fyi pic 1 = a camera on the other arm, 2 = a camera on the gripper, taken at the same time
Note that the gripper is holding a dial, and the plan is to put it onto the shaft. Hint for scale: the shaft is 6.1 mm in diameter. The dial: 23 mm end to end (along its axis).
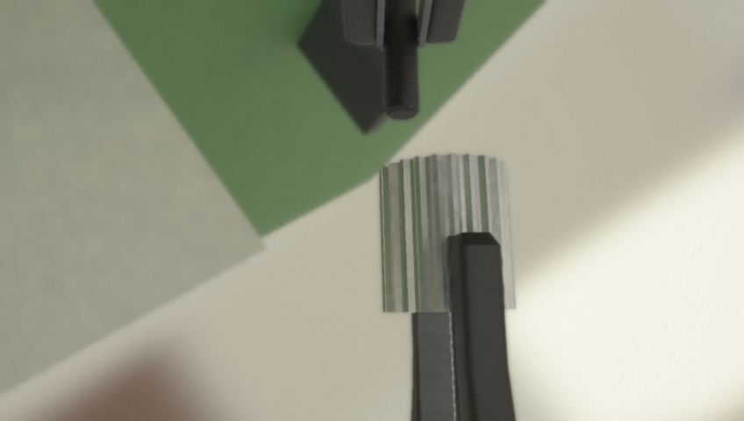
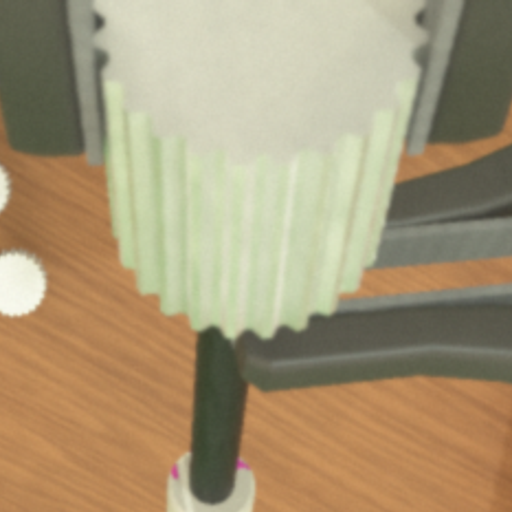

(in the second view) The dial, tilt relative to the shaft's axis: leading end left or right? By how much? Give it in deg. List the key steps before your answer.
Leading end at (246, 216)
20 mm back along its center line: (257, 54)
If it were straight, that would be at (264, 50)
The difference has a component of 7.0 px left
At about 15.26 px/mm, that's 7.0 / 15.26 = 0.5 mm
Its rear end leans asin(0.5 / 20) = 1° that way, so its leading end points right
=> right, 1°
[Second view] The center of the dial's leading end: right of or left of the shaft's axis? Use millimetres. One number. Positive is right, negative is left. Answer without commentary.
0.8
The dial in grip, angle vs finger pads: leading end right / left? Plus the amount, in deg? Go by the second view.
0°
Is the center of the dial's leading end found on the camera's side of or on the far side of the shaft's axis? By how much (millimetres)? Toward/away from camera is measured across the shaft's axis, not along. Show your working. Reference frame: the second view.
The second view: leading end at (246, 216), shaft at (238, 210)
The first view: leading end at (441, 170), shaft at (402, 115)
Let g be the gap along the axis, d the offset away from the second view's camera, and s the offset to the right in the second view
s ≈ 0.8 mm
In the second view it looks -0.5 mm out along the axis: 0.54 g + 0.84 d = -0.5
In the first view it looks 9.3 mm out along the axis: 0.93 g - 0.12 d - 0.34 s = 9.3
Solving: g = 9.4 mm, d = -6.7 mm
=> camera's side, 6.7 mm
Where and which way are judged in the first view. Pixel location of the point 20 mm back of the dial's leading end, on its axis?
(447, 290)
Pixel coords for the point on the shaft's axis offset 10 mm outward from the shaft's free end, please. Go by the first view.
(403, 172)
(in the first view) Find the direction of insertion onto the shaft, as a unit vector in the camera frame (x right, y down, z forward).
[-0.01, -0.98, 0.20]
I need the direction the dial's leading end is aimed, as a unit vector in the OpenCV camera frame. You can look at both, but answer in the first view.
[-0.03, -0.99, 0.17]
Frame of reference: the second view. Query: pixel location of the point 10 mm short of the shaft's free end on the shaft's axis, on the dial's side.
(244, 141)
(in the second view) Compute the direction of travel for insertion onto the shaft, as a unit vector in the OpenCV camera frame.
[-0.01, 0.33, 0.94]
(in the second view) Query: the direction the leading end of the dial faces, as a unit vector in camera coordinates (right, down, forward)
[0.02, 0.32, 0.95]
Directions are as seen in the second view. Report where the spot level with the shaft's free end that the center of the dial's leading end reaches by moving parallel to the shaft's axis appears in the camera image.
(240, 277)
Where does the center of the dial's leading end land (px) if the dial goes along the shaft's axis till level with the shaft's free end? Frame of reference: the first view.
(439, 117)
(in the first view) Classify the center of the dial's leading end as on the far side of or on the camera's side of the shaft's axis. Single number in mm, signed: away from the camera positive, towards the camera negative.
1.7
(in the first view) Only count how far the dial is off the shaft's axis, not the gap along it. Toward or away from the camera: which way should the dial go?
Toward the camera
